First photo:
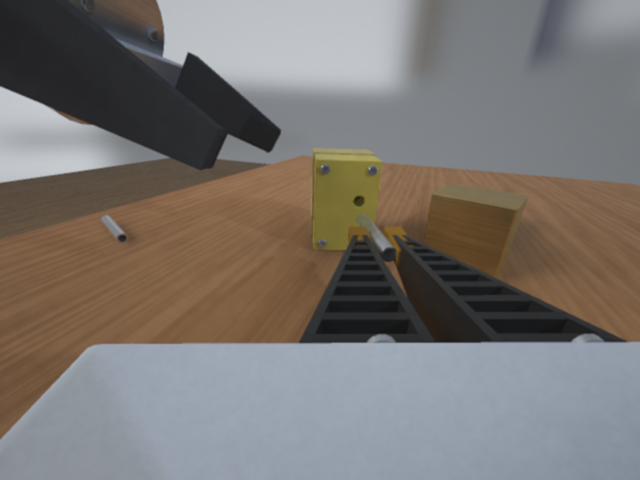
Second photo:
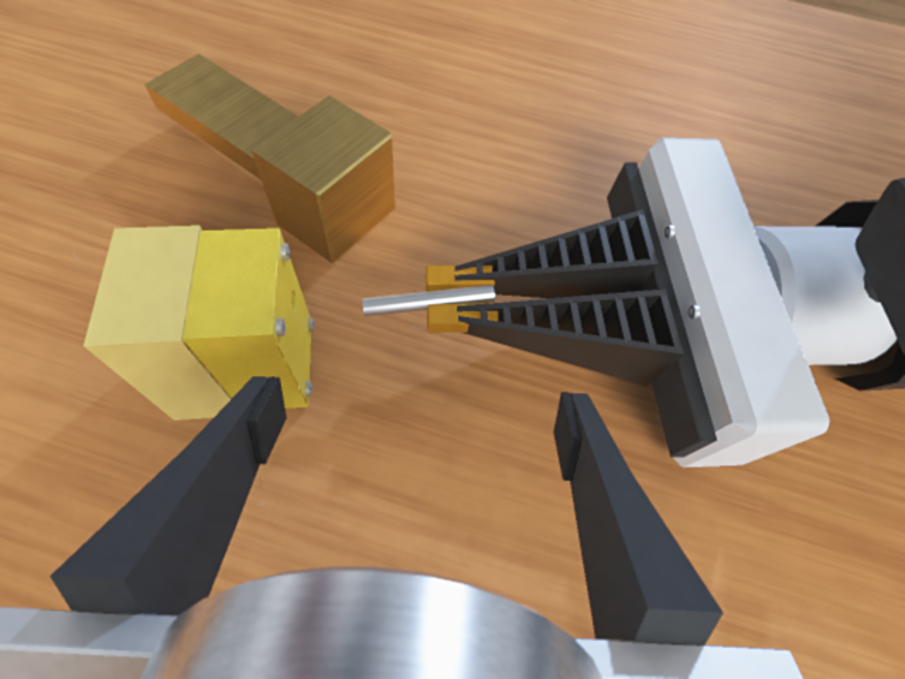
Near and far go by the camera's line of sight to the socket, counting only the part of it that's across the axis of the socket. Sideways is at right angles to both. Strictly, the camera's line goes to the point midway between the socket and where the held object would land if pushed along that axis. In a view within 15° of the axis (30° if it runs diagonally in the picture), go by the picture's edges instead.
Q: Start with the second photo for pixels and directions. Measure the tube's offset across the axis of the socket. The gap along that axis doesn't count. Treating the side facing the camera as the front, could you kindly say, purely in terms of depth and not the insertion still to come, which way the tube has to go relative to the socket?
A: Toward the front

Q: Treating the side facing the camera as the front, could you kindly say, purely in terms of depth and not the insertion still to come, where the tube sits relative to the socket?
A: Behind it

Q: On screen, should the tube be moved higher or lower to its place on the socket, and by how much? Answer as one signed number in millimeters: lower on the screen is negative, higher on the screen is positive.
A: +3.7 mm

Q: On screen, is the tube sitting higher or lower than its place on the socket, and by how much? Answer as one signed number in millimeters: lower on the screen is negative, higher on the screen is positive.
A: -3.7 mm

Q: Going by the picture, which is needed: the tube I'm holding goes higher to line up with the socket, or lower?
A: higher

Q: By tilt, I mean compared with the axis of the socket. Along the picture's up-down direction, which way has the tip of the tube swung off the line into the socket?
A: Downward

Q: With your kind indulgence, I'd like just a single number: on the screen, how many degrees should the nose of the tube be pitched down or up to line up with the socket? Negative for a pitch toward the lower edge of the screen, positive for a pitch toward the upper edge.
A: +3°
